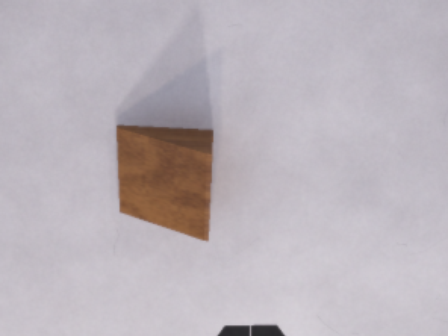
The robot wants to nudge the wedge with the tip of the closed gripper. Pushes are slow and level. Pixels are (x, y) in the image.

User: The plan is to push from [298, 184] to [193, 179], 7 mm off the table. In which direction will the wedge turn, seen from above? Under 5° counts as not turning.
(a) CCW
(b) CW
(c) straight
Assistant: c
